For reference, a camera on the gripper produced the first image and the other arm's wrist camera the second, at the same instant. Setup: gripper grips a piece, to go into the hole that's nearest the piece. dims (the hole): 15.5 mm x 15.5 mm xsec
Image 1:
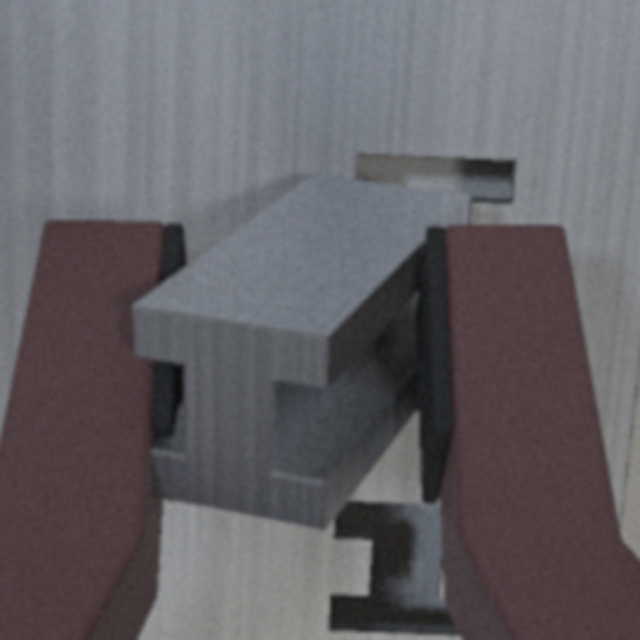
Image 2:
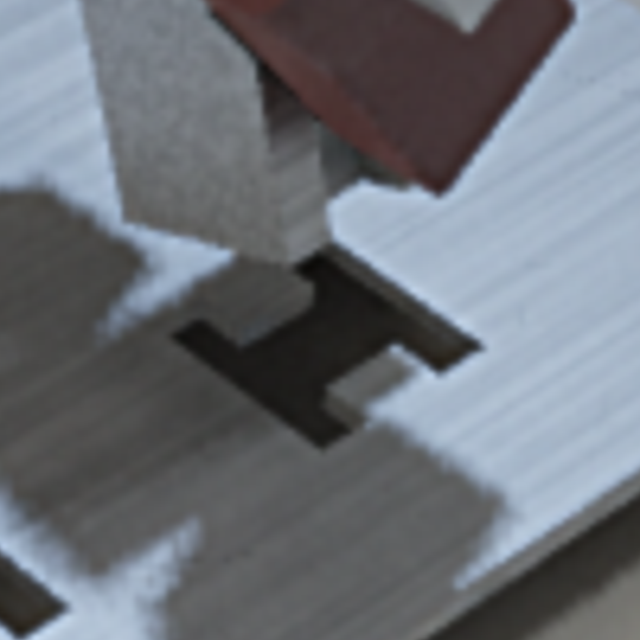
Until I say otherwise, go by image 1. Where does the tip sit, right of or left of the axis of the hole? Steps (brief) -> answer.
Tip at [388, 261], hole at [430, 232]
Gap along the axis ≈ 8.9 mm
Pushed straight in, it lands at [384, 230]
Its miss has a component of 45.3 px left
Scale that way ≈ 10.29 px/mm
Offset = 45.3 / 10.29 = 4.4 mm
=> left
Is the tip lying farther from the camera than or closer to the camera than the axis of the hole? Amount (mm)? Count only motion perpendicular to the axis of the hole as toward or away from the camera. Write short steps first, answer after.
Image 1: tip at [388, 261], hole at [430, 232]
Image 2: tip at [285, 198], hole at [320, 336]
Let g be the gap along the axis, d the offset away from image 1's camera, and s the offset to the right in image 1
s ≈ -4.4 mm
In image 1 it looks 1.8 mm out along the axis: 0.34 g + 0.94 d + 0.04 s = 1.8
In image 2 it looks 8.5 mm out along the axis: 0.74 g - 0.6 d - 0.29 s = 8.5
Solving: g = 8.9 mm, d = -1.1 mm
=> closer, 1.1 mm
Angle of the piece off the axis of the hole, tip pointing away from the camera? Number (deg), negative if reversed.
5
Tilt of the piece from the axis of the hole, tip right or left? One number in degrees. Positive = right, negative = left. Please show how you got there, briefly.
Tip at [388, 261]
30 mm back along its center line: [263, 383]
If it were straight, that would be at [407, 401]
The difference has a component of 139.4 px left
At about 13.34 px/mm, that's 139.4 / 13.34 = 10.4 mm
Its tail end leans asin(10.4 / 30) = 20° that way, so its tip points right
=> 20
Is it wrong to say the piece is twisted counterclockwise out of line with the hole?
No
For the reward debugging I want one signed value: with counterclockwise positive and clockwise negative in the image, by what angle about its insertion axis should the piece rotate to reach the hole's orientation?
-2°
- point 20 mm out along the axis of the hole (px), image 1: [447, 309]
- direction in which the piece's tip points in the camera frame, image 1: [0.35, -0.27, 0.90]
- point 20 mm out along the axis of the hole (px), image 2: [354, 98]
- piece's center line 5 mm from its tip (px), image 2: [272, 128]
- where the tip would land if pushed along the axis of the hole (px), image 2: [271, 300]
